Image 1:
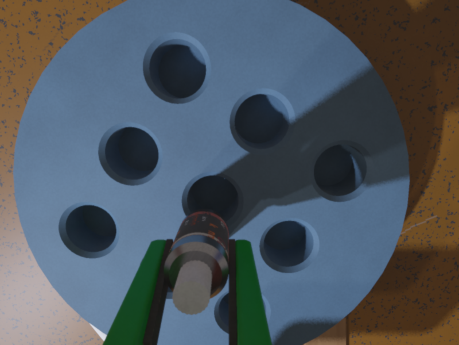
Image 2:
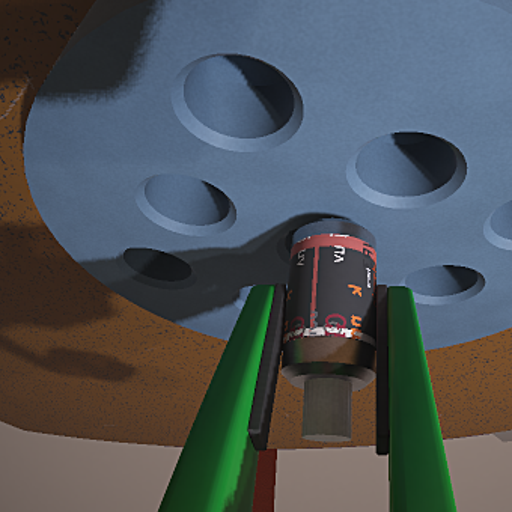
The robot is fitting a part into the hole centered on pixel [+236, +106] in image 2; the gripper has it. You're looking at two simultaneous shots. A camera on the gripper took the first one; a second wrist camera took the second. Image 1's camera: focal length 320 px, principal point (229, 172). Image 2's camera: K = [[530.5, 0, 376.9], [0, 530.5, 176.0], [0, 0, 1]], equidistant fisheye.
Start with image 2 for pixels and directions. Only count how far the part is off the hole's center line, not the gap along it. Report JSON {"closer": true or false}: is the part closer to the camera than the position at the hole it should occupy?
{"closer": false}

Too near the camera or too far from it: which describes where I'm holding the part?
Too far from it.

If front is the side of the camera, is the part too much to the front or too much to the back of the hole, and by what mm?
Too much to the back, 37.2 mm.

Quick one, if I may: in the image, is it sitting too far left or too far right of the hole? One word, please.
right

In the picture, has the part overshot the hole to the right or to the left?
It has overshot to the right.

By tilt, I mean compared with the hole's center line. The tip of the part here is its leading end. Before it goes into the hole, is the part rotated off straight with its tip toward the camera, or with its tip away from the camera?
It's rotated with its tip toward the camera.

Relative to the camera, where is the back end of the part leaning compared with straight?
Away from the camera

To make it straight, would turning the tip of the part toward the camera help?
No
